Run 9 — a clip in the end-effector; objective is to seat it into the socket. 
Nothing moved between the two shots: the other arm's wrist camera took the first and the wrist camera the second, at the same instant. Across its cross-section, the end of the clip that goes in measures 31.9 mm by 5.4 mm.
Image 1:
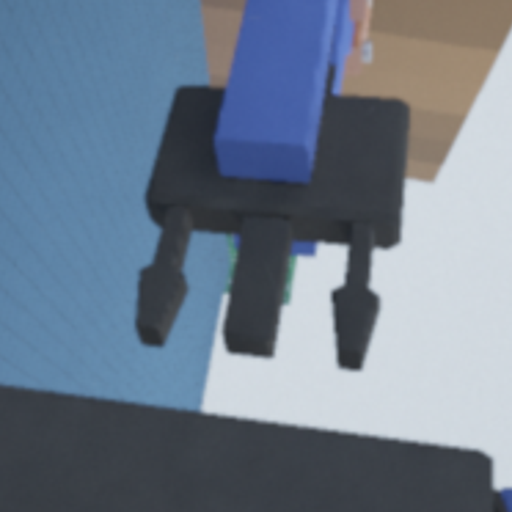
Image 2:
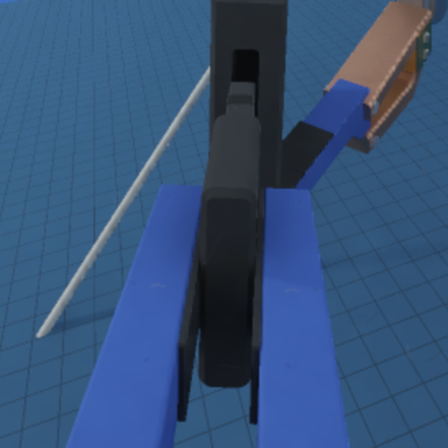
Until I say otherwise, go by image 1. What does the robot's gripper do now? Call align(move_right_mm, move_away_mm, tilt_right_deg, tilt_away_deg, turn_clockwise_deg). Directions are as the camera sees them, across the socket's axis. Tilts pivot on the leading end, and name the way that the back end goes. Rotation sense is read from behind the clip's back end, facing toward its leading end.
align(0.0, 0.0, 0, 0, 0)
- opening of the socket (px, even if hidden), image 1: (229, 444)
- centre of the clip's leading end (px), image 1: (247, 348)
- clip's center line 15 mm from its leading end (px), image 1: (265, 246)
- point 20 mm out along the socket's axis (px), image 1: (257, 293)
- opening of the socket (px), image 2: (244, 113)
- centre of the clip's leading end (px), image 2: (241, 142)
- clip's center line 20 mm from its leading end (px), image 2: (235, 204)
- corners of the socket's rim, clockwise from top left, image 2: (232, 48), (259, 49), (255, 174), (229, 173)
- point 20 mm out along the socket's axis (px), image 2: (239, 164)
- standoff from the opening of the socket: 12 mm
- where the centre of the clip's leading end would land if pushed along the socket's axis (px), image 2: (244, 113)
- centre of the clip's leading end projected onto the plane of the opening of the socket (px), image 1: (229, 444)
